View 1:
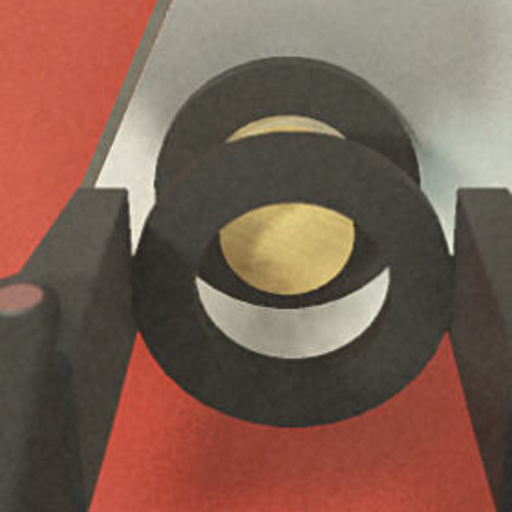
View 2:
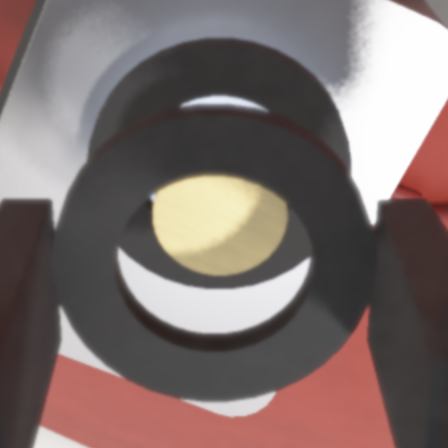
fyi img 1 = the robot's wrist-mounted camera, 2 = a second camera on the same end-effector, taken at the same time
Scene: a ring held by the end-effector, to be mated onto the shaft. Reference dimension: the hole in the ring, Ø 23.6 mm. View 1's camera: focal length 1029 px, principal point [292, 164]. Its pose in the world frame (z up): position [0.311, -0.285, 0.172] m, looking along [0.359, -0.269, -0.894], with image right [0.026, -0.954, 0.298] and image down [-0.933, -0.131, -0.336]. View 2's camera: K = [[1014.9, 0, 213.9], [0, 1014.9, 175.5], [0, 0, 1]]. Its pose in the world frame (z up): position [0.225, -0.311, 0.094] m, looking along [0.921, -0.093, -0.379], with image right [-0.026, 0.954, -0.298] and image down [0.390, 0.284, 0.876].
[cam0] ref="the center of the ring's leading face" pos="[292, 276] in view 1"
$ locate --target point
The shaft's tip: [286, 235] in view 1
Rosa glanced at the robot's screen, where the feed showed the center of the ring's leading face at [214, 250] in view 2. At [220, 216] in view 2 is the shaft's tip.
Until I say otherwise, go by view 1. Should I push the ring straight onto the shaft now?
Yes. It's lined up and straight, so push it straight on.
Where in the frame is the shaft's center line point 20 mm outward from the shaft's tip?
[285, 313]
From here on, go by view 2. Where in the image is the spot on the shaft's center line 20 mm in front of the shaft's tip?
[221, 293]
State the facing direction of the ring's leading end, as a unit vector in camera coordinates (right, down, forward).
[0.00, -0.40, 0.92]
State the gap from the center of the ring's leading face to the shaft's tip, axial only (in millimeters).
10.4
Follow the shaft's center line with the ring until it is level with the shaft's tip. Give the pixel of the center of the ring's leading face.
[214, 213]
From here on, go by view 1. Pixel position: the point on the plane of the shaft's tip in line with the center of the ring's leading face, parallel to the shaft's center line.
[292, 238]
